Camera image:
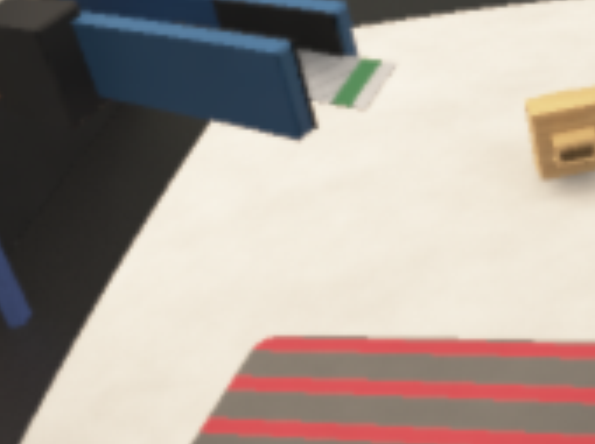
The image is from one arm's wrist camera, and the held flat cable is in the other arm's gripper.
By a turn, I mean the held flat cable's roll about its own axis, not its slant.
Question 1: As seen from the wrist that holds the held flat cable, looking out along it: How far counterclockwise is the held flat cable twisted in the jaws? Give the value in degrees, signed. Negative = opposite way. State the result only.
-18
